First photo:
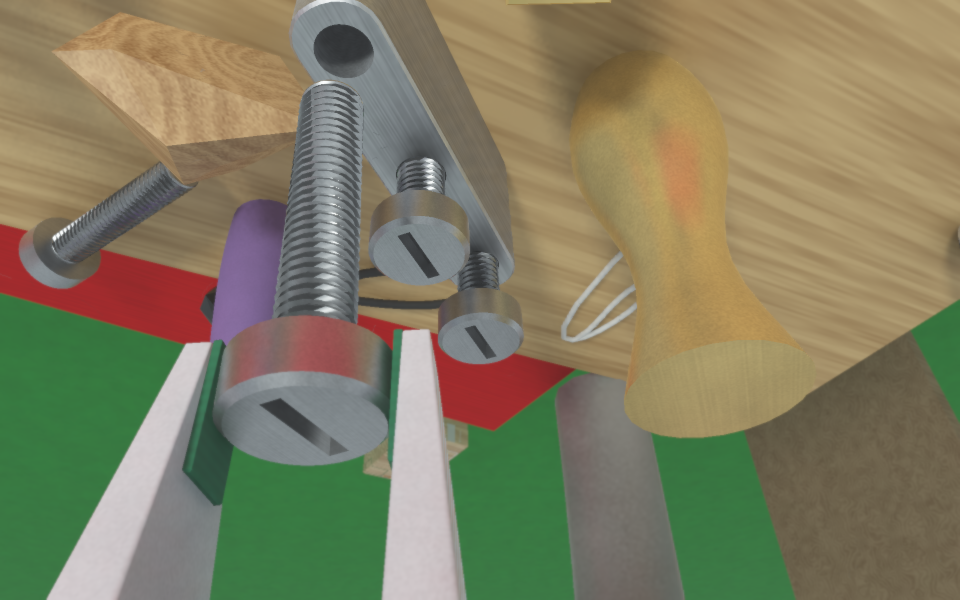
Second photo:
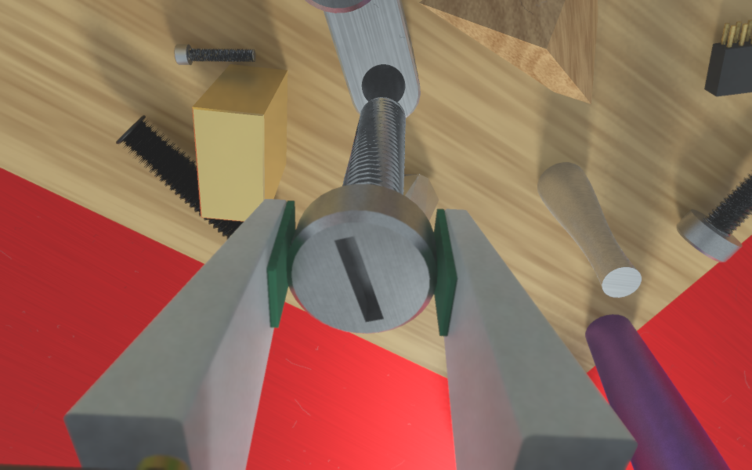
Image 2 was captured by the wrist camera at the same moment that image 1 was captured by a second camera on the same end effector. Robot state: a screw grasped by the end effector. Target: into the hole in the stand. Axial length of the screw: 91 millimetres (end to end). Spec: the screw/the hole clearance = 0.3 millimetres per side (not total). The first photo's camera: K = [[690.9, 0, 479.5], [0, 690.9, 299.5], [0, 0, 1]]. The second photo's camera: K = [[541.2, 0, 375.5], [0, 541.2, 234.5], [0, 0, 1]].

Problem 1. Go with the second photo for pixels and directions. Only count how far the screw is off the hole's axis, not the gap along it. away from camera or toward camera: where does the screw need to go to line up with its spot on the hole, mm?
toward camera, 3 mm
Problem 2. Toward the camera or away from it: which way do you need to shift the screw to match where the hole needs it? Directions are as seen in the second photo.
Toward
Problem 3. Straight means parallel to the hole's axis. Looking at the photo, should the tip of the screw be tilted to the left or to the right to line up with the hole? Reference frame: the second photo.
To the left.
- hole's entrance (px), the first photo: (343, 52)
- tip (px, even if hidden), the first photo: (332, 105)
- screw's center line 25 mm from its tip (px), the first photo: (327, 171)
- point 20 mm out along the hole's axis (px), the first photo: (337, 94)
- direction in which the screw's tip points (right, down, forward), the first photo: [-0.09, -0.77, 0.63]
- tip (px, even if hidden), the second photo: (382, 119)
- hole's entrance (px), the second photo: (383, 86)
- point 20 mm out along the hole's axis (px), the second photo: (383, 103)
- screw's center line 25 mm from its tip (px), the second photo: (378, 148)
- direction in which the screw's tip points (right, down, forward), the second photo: [0.06, -0.53, 0.84]
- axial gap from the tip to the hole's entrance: 28 mm
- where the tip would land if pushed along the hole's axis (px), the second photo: (382, 92)
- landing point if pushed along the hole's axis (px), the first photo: (342, 43)
